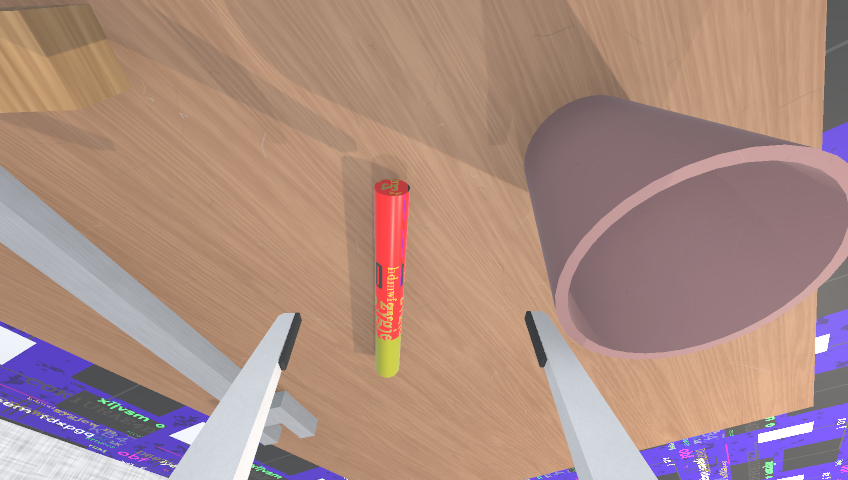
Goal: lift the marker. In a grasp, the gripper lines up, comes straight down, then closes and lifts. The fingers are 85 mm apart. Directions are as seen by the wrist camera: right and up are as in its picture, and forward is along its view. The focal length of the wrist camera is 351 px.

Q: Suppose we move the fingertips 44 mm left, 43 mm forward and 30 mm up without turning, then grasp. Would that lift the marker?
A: Yes
